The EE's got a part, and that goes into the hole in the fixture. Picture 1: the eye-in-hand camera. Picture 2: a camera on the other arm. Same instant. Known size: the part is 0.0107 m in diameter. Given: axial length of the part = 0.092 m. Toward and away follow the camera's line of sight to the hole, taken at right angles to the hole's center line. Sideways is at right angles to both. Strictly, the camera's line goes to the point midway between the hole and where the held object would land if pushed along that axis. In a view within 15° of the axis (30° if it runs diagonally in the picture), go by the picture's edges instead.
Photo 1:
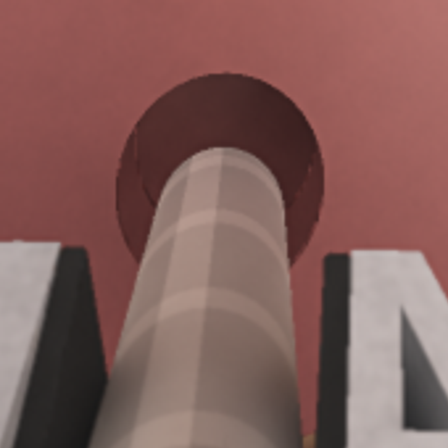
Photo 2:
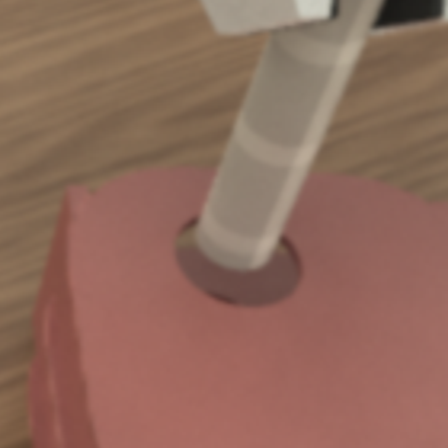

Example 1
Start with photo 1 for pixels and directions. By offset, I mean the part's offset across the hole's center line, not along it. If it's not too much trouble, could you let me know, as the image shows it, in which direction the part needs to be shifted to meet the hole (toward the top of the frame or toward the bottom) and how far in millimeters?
Toward the top of the frame, 2.1 mm
